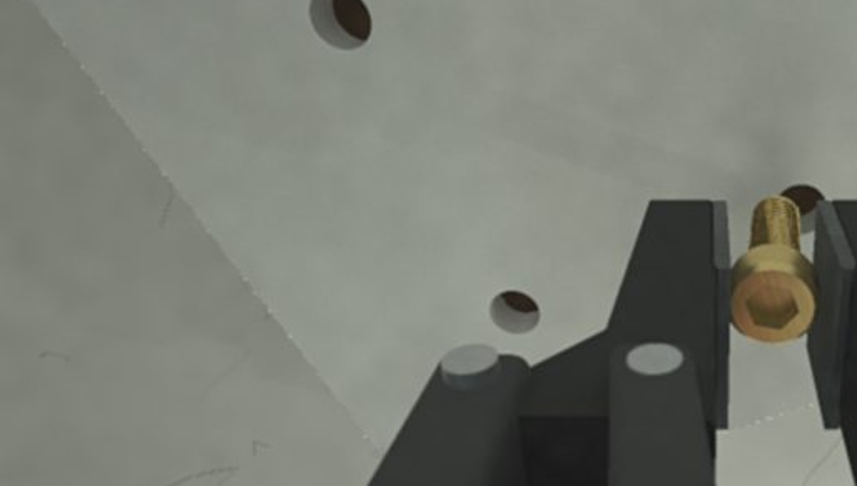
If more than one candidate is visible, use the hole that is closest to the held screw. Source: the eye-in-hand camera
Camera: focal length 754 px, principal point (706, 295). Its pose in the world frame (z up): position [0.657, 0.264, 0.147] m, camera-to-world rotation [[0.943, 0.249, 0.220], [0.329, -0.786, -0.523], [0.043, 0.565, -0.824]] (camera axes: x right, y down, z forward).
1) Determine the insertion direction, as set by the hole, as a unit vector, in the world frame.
[0.08, -0.09, -0.99]

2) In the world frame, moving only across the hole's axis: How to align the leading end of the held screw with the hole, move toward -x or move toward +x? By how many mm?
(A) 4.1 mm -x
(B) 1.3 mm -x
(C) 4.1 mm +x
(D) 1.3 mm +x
C

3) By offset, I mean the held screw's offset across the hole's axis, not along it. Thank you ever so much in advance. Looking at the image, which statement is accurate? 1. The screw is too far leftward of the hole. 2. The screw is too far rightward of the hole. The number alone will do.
1

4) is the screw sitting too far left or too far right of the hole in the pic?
too far left

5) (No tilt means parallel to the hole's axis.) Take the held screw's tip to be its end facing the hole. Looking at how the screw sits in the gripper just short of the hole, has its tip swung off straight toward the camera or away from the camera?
Its tip has swung 2° away from the camera.

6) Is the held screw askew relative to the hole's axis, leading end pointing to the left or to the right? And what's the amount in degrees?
right, 5°

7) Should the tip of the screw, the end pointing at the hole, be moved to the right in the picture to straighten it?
No

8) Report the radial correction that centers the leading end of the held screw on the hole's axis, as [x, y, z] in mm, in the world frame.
[4.1, 1.6, 0.2]

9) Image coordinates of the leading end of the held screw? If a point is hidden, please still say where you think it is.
(775, 217)

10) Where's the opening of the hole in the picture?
(800, 209)

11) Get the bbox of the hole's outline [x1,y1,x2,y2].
[773, 184, 827, 234]

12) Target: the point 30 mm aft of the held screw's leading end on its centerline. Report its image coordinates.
(772, 304)

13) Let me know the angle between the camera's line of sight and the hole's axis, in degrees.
23°

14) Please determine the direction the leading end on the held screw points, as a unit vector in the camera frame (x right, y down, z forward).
[0.10, -0.47, 0.88]

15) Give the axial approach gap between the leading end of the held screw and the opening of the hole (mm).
2.8 mm

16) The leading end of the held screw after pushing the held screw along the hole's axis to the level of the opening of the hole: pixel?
(774, 210)

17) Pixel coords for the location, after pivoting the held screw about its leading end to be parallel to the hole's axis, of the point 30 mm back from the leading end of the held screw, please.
(794, 305)
